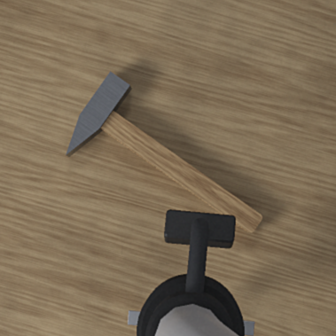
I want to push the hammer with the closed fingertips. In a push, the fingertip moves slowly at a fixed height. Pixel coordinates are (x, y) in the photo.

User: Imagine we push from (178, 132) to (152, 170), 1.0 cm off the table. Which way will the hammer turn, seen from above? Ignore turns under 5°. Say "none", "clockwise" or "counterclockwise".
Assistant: clockwise
